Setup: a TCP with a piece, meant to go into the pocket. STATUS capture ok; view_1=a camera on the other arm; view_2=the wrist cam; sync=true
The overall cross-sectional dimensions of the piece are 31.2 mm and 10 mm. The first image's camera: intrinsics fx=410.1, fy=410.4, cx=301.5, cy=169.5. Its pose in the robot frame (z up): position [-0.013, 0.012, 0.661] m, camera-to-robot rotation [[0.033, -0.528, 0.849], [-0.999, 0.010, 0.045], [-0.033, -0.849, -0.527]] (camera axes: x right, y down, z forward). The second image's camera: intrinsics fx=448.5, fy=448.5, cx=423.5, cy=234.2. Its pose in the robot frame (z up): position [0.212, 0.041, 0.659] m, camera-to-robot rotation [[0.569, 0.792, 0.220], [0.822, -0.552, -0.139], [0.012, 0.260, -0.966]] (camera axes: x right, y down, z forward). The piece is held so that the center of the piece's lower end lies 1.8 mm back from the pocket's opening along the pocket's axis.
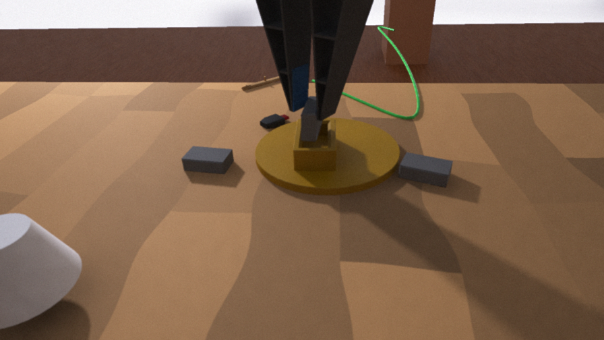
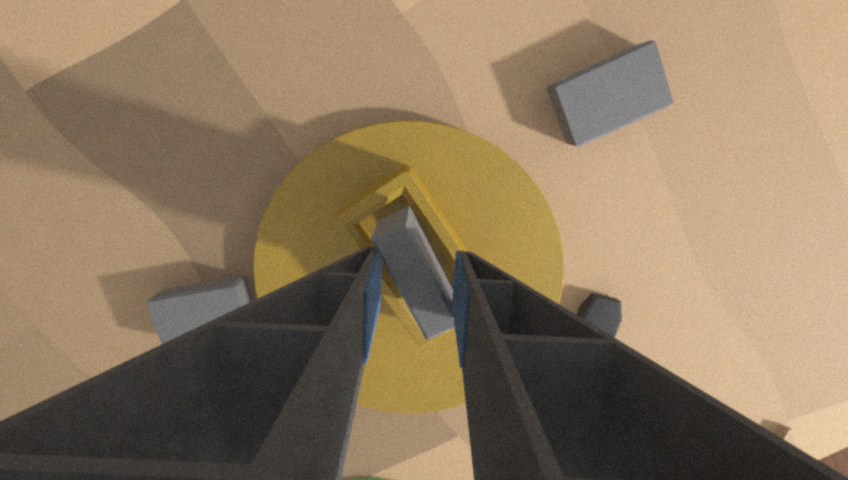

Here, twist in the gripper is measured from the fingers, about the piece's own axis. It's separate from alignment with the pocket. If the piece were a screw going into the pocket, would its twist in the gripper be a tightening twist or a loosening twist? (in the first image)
It would be a loosening twist of 29 degrees.
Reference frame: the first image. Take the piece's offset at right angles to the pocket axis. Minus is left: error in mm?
-2.2 mm
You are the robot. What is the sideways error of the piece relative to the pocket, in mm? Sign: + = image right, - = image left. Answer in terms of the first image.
-2.2 mm
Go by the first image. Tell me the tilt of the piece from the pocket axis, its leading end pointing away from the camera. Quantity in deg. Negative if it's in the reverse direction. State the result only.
0
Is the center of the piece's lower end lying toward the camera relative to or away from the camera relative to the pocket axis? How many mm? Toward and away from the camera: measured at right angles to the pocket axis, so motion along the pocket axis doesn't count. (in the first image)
toward, 1.1 mm
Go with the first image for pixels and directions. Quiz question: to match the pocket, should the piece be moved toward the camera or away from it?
Away from it
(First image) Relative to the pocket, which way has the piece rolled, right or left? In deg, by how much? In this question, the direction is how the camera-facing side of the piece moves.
left, 7 deg
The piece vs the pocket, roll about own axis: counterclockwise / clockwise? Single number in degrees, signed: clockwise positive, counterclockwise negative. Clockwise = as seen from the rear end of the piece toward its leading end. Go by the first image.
7
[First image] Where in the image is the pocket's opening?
(315, 133)
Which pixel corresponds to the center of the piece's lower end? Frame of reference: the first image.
(312, 131)
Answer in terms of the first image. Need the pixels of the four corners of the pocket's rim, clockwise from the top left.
(304, 121), (327, 121), (327, 146), (301, 146)
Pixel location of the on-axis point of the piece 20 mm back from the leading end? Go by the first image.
(312, 105)
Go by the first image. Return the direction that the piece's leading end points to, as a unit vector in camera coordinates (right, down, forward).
[0.01, 0.85, 0.53]
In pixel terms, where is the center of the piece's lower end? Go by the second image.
(418, 258)
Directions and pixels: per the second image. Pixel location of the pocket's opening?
(414, 263)
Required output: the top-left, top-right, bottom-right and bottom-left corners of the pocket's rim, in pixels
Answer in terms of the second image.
(352, 227), (402, 194), (473, 298), (425, 327)
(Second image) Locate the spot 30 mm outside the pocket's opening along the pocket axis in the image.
(413, 304)
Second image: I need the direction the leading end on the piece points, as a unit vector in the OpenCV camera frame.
[0.00, -0.27, 0.96]
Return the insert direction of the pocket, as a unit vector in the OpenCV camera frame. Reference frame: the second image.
[-0.01, -0.26, 0.97]
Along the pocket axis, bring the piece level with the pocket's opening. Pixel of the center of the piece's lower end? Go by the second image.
(418, 256)
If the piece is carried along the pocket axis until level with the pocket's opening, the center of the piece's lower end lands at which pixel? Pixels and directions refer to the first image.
(312, 134)
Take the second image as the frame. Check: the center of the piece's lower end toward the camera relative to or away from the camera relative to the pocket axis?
toward
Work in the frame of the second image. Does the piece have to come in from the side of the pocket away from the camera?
No
